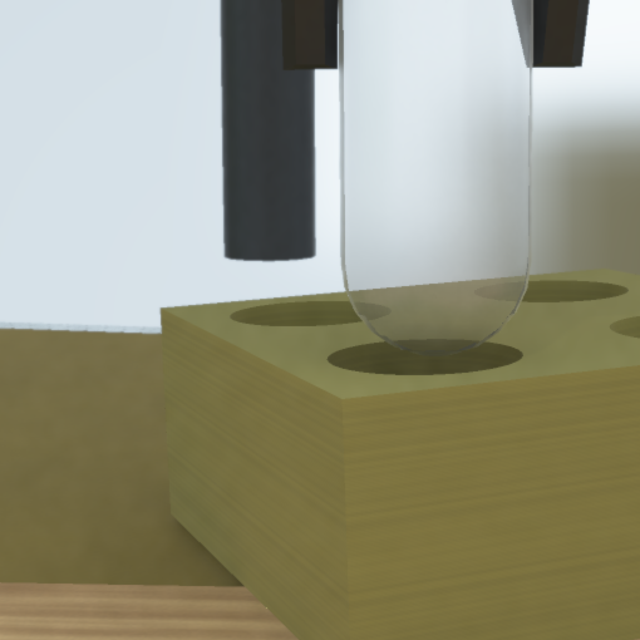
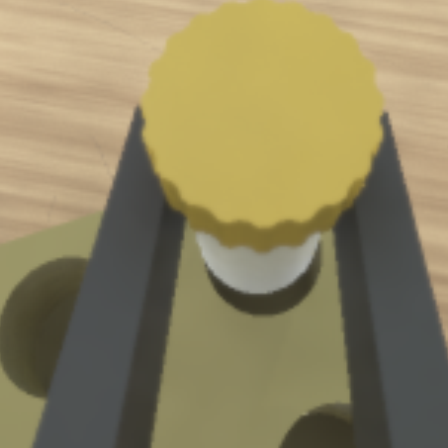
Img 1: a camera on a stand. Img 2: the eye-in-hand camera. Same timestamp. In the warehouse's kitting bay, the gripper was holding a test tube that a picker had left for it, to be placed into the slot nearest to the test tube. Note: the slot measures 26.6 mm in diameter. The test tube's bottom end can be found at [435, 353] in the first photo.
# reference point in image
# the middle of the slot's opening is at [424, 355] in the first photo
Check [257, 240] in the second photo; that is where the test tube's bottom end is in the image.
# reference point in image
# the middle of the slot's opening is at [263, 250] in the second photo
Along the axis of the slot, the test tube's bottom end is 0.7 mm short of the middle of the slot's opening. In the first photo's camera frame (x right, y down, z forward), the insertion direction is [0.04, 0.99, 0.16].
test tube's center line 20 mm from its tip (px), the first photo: [435, 204]
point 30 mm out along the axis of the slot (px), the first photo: [419, 133]
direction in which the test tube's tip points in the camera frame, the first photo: [0.01, 0.99, 0.13]
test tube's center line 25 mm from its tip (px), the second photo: [258, 210]
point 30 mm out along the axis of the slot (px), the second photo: [269, 209]
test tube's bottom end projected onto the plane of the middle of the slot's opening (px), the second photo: [257, 241]
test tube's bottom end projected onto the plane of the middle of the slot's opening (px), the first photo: [435, 358]
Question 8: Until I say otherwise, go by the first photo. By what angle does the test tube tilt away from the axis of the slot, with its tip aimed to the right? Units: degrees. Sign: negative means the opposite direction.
-1
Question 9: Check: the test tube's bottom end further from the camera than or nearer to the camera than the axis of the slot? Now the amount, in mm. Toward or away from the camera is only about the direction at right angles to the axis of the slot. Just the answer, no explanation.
1.7 mm nearer
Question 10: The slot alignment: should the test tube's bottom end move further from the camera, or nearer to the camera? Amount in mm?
1.7 mm further
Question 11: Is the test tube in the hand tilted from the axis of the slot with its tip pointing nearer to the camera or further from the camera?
nearer
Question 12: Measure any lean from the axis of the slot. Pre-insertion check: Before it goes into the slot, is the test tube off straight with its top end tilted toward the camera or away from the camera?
Its top end is tilted 2° away from the camera.
